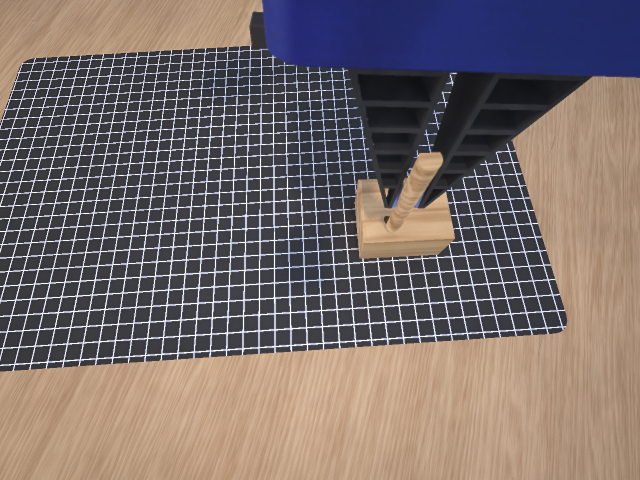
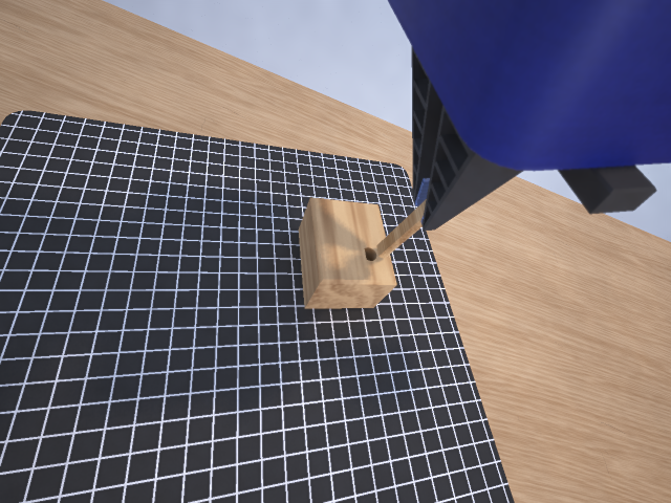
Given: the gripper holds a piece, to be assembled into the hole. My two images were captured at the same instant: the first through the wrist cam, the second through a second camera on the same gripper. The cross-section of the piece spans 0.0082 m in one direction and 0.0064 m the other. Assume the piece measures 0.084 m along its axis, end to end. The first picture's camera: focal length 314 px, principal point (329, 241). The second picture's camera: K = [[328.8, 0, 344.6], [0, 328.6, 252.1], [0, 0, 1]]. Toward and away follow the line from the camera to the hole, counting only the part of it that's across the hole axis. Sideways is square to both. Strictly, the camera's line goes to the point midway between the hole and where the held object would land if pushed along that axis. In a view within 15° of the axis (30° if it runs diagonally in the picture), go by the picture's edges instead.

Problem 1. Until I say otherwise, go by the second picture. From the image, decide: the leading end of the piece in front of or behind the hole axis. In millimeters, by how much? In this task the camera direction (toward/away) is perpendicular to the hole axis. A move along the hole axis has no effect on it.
behind, 3.8 mm
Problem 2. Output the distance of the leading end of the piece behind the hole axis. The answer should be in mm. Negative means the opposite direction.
3.8
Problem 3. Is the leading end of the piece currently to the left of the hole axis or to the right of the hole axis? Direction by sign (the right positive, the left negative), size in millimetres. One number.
4.2
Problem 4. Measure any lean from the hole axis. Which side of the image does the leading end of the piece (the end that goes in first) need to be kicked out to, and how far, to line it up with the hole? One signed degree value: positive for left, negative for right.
-7°
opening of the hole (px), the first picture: (390, 219)
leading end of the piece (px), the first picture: (393, 226)
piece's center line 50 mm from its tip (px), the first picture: (410, 195)
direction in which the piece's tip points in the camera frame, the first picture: [0.05, 0.22, 0.97]
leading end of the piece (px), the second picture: (381, 251)
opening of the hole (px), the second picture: (369, 254)
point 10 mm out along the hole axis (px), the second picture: (376, 244)
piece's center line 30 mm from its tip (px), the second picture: (414, 222)
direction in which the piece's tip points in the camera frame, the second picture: [-0.43, 0.46, 0.78]
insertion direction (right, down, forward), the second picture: [-0.32, 0.51, 0.80]
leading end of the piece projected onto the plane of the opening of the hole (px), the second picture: (378, 254)
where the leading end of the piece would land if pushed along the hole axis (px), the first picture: (392, 228)
